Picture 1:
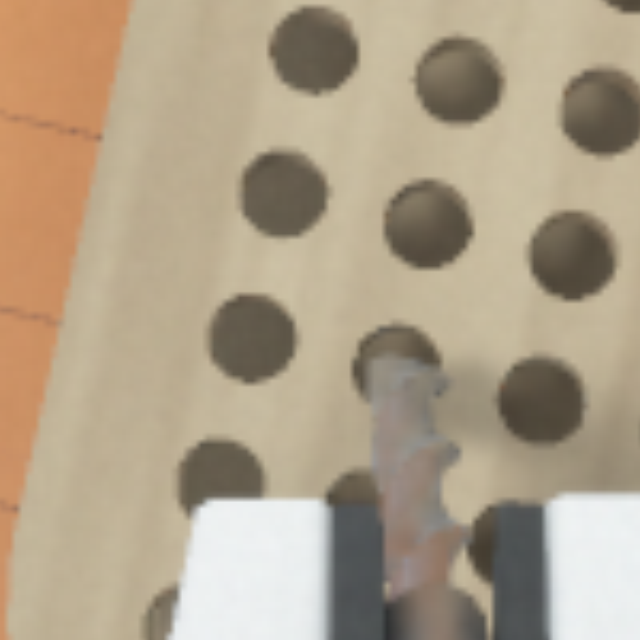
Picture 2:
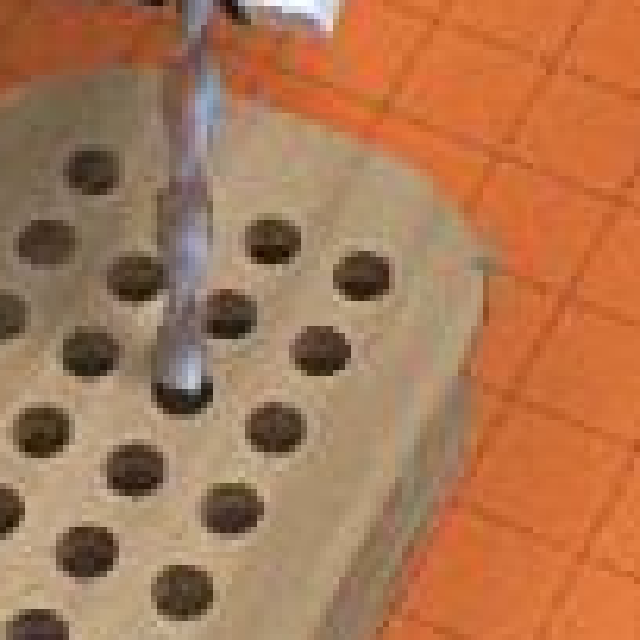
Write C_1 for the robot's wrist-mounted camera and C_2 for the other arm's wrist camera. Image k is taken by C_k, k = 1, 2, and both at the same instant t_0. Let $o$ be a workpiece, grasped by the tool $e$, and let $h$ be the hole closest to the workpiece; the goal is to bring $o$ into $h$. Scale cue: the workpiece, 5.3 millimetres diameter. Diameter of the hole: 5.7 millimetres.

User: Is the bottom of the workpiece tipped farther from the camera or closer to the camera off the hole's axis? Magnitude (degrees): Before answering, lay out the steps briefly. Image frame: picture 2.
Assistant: Bottom at (176, 379)
30 mm back along its center line: (190, 83)
If it were straight, that would be at (168, 176)
The difference has a component of 111.1 px farther from the camera
At about 9.37 px/mm, that's 111.1 / 9.37 = 11.9 mm
Its back end leans asin(11.9 / 30) = 23° that way, so its bottom points closer to the camera
Answer: 23° closer

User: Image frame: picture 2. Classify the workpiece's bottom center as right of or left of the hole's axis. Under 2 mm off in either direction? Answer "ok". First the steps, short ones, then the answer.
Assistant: Bottom at (176, 379), hole at (182, 391)
Gap along the axis ≈ 0.8 mm
Pushed straight in, it lands at (176, 384)
Its miss has a component of 5.6 px left
Scale that way ≈ 11.01 px/mm
Offset = 5.6 / 11.01 = 0.5 mm
Answer: ok

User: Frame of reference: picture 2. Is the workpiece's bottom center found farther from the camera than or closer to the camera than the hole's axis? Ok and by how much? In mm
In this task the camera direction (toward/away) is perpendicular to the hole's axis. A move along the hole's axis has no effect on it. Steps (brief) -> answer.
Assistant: Bottom at (176, 379), hole at (182, 391)
Gap along the axis ≈ 0.8 mm
Pushed straight in, it lands at (176, 384)
Its miss has a component of 6.7 px farther from the camera
Scale that way ≈ 9.14 px/mm
Offset = 6.7 / 9.14 = 0.7 mm
Answer: 0.7 mm farther

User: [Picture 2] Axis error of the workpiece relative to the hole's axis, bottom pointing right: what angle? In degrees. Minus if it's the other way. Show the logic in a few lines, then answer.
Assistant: Bottom at (176, 379)
30 mm back along its center line: (190, 83)
If it were straight, that would be at (168, 176)
The difference has a component of 24.7 px right
At about 11.93 px/mm, that's 24.7 / 11.93 = 2.1 mm
Its back end leans asin(2.1 / 30) = 4° that way, so its bottom points left
Answer: -4
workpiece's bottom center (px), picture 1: (407, 376)
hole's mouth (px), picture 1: (397, 369)
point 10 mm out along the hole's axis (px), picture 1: (394, 352)
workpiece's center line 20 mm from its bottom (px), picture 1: (419, 486)
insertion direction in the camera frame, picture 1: [0.00, 0.05, 1.00]
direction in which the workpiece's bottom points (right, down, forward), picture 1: [-0.05, -0.36, 0.93]
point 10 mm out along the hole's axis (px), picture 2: (180, 328)
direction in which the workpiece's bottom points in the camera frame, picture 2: [-0.06, 0.83, 0.56]
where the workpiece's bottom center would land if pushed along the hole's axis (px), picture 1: (407, 377)
